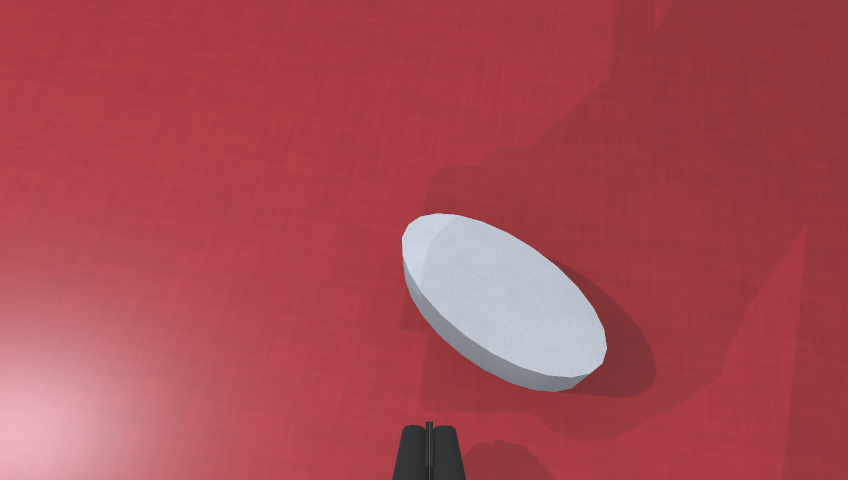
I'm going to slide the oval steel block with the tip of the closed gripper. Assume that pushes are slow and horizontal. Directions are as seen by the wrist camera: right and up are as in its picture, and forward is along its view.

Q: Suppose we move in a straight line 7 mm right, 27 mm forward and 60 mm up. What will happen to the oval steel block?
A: It slides, and turns clockwise by about 40° (seen from above).

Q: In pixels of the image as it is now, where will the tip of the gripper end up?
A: (450, 234)

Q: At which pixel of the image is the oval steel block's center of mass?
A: (496, 302)

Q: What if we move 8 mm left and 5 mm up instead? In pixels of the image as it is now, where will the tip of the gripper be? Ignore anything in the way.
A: (400, 426)
